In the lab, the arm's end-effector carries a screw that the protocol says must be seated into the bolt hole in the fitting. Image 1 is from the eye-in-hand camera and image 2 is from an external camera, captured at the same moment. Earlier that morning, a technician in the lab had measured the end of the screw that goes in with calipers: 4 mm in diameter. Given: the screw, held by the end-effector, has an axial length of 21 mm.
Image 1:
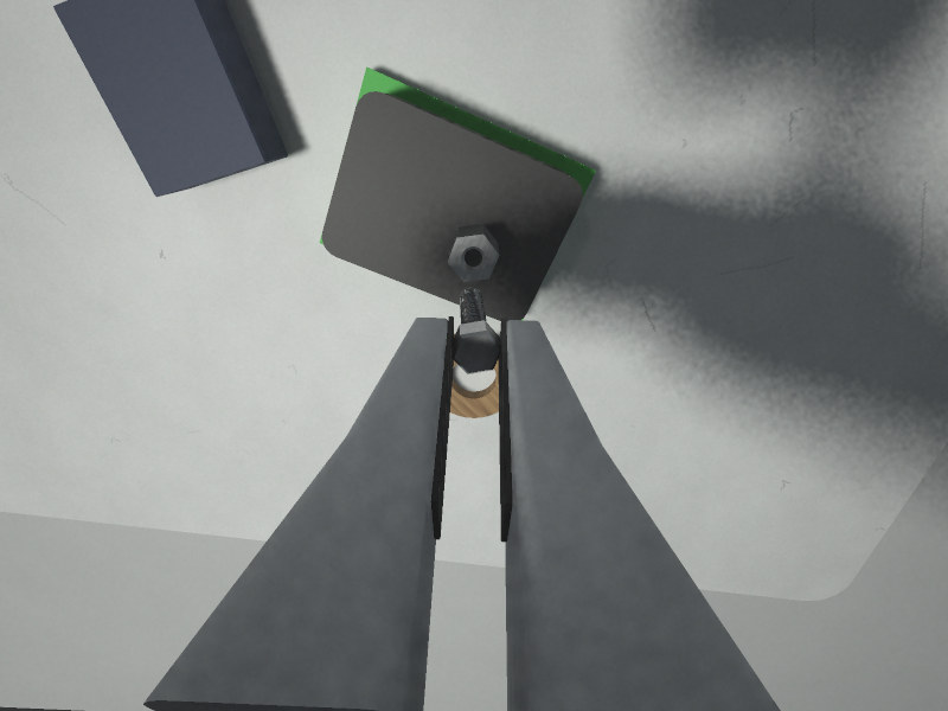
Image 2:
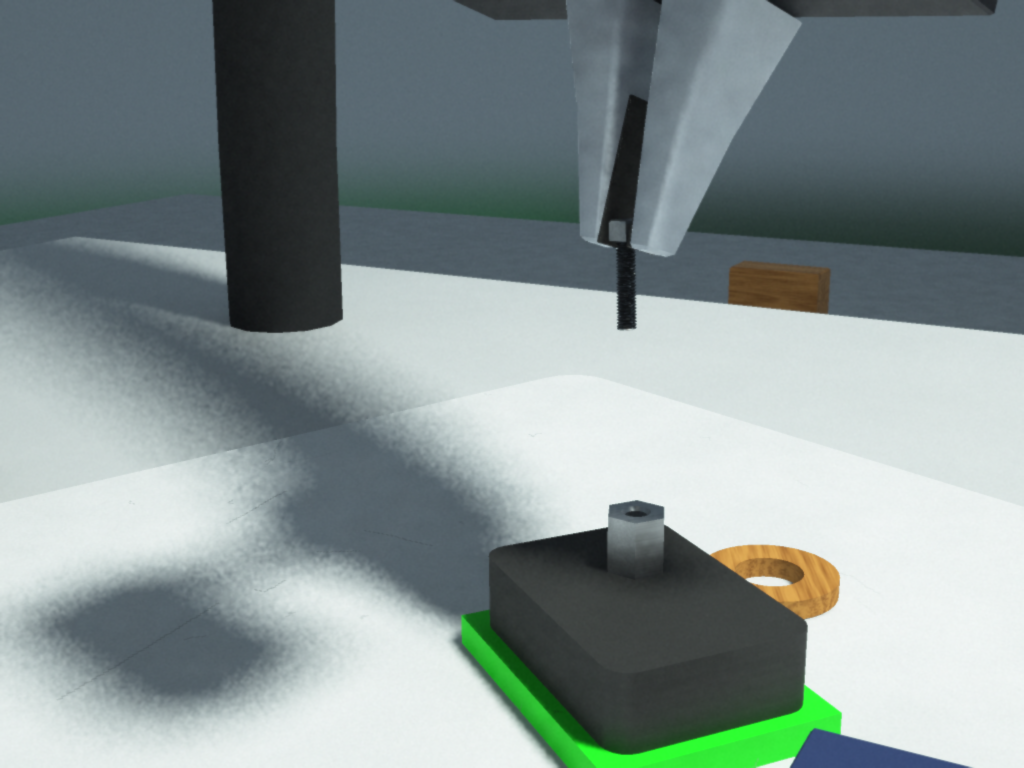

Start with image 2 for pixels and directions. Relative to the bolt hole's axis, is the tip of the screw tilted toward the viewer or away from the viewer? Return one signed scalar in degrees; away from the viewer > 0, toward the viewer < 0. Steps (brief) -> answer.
Tip at [626, 329]
20 mm back along its center line: [625, 225]
If it were straight, that would be at [628, 226]
The difference has a component of 1.0 px away from the viewer
At about 0.83 px/mm, that's 1.0 / 0.83 = 1.2 mm
Its rear end leans asin(1.2 / 20) = 3° that way, so its tip points toward the viewer
Final answer: -3
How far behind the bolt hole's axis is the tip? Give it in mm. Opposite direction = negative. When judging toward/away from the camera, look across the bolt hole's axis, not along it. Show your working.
Image 2: tip at [626, 329], bolt hole at [636, 511]
Image 1: tip at [471, 297], bolt hole at [473, 258]
Let g be the gap along the axis, d the offset away from image 2's camera, and s the offset to the right in image 2
s ≈ -2.5 mm
In image 2 it looks 35.0 mm out along the axis: 0.93 g + 0.37 d = 35.0
In image 1 it looks 0.1 mm across the axis (right is positive): 0.68 d - 0.74 s = 0.1
Solving: g = 38.7 mm, d = -2.6 mm
Final answer: -2.6
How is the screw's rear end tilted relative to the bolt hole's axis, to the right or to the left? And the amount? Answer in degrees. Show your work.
Tip at [626, 329]
20 mm back along its center line: [625, 225]
If it were straight, that would be at [628, 226]
The difference has a component of 2.7 px to the left
At about 5.3 px/mm, that's 2.7 / 5.3 = 0.5 mm
Its rear end leans asin(0.5 / 20) = 1° that way, so its tip points to the right
Final answer: 1 degree left
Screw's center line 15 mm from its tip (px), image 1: [474, 335]
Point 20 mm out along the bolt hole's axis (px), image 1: [471, 283]
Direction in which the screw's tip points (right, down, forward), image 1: [-0.03, -0.47, 0.88]
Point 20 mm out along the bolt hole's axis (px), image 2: [637, 417]
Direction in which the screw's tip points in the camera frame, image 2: [0.03, 0.98, 0.21]
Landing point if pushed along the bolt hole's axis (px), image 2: [624, 515]
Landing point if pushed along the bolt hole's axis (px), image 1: [474, 244]
